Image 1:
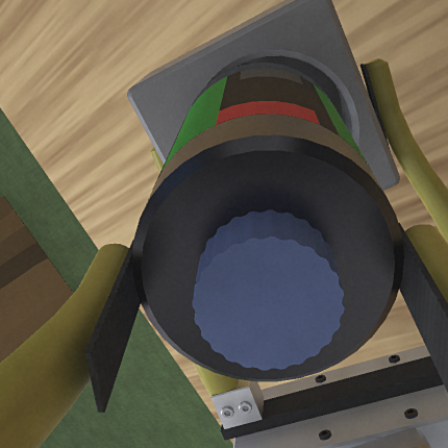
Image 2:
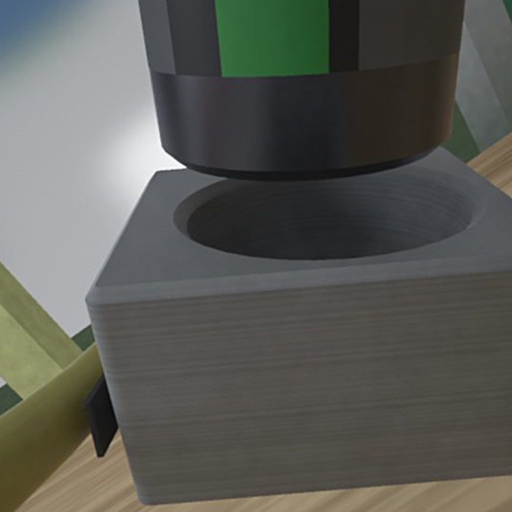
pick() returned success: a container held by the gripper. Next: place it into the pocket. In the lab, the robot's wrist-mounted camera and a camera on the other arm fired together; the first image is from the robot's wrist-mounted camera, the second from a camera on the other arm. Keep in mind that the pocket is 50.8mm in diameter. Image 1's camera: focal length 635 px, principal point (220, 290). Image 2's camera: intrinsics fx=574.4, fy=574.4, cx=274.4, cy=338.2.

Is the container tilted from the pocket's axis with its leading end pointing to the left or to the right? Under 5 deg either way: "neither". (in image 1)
neither

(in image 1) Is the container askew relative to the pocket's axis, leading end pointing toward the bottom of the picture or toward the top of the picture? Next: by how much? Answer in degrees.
up, 1 deg

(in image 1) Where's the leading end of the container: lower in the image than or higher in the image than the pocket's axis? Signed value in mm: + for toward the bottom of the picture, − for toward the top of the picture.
-0.5
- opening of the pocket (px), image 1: (273, 139)
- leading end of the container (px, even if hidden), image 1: (261, 145)
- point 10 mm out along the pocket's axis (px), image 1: (273, 147)
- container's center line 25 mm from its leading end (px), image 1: (262, 167)
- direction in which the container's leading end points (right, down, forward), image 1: [0.05, -0.45, 0.89]
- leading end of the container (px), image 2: (304, 143)
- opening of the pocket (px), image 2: (325, 200)
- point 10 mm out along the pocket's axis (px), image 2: (324, 142)
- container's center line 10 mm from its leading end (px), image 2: (302, 80)
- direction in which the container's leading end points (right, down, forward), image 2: [0.06, 0.85, 0.52]
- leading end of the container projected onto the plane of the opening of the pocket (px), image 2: (306, 197)
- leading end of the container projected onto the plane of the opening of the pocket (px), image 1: (261, 137)

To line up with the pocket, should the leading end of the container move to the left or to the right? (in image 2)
right
